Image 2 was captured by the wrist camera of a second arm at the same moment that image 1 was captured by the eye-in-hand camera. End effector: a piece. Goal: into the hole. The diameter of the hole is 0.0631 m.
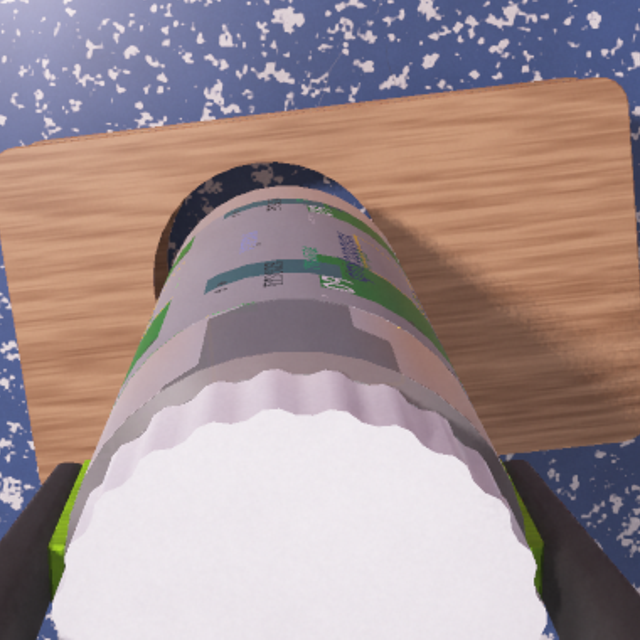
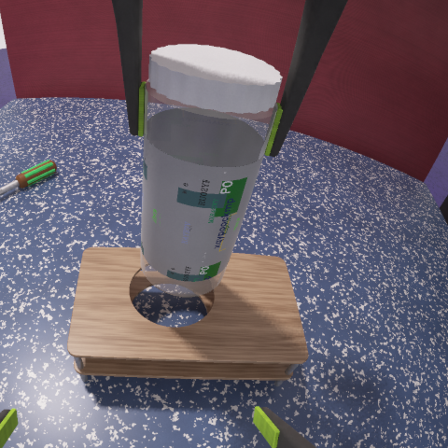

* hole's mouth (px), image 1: (270, 279)
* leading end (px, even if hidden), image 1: (286, 301)
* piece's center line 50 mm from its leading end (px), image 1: (288, 373)
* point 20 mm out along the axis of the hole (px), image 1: (268, 295)
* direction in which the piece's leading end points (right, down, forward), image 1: [0.00, -0.21, 0.98]
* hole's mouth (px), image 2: (172, 290)
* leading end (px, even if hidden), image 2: (182, 263)
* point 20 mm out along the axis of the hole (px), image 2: (174, 272)
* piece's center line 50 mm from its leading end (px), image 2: (193, 207)
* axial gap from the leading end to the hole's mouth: 29.3 mm
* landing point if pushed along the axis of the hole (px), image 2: (178, 290)
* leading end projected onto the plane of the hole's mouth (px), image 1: (287, 277)

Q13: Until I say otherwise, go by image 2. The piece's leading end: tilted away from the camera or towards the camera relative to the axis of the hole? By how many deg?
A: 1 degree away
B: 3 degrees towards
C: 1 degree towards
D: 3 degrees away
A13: D

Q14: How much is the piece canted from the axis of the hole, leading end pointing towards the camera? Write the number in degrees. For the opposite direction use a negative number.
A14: -3

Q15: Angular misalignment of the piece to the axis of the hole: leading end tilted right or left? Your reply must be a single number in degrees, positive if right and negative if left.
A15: -1

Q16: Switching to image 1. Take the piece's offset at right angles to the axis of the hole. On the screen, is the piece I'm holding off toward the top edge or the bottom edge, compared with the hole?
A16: top

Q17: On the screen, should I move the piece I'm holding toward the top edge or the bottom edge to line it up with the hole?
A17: bottom
